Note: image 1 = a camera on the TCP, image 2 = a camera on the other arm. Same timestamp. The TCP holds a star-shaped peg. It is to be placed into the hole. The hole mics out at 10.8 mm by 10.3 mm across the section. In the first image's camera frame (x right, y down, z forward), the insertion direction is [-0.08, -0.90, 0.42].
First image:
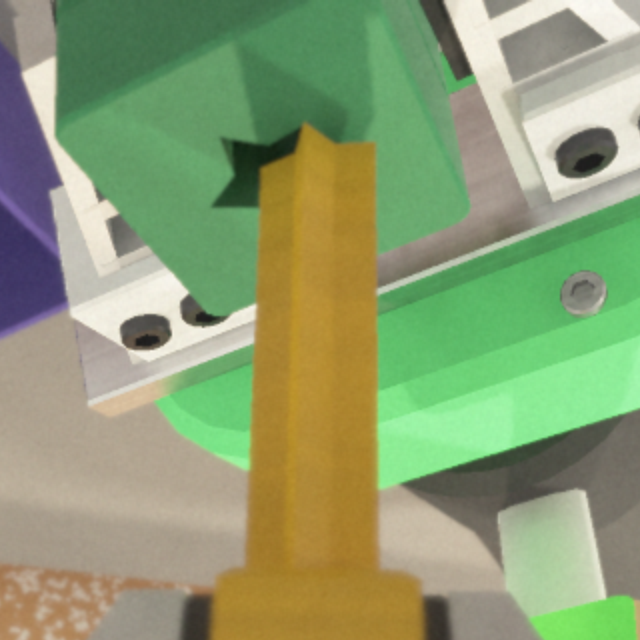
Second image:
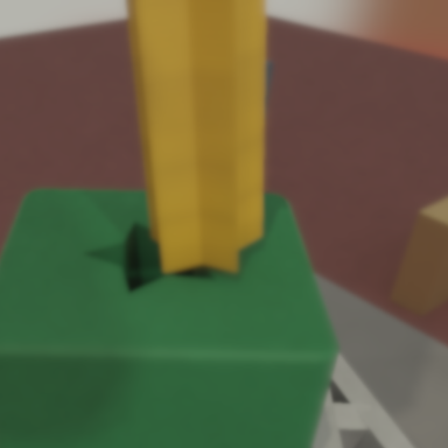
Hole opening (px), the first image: (275, 178)
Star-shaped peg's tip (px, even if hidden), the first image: (323, 164)
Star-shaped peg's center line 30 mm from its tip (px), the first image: (317, 531)
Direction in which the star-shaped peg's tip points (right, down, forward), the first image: [0.02, -0.93, 0.37]
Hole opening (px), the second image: (154, 255)
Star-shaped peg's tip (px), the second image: (204, 251)
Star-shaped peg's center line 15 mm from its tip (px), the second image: (194, 41)
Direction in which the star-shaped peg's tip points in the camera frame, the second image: [0.11, 0.76, 0.64]
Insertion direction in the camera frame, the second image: [-0.01, 0.77, 0.64]
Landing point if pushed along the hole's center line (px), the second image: (204, 257)
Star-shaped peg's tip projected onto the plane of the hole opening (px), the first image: (322, 159)
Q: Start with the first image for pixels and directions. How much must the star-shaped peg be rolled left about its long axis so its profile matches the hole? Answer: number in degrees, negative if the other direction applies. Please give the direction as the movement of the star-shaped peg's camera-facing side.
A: 26
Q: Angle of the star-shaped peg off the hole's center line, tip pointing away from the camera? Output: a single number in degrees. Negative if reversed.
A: -3
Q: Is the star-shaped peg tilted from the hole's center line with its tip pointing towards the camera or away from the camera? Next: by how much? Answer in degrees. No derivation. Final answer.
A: Towards, 3°
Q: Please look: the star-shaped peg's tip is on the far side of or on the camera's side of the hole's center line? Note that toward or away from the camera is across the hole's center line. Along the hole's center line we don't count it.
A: Camera's side
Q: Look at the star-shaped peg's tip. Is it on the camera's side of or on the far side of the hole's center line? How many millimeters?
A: Camera's side, 1.2 mm
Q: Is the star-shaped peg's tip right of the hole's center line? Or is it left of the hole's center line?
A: Right
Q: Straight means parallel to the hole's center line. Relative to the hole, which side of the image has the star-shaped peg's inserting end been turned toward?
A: Right
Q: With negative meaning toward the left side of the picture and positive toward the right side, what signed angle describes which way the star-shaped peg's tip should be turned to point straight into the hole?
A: -6°
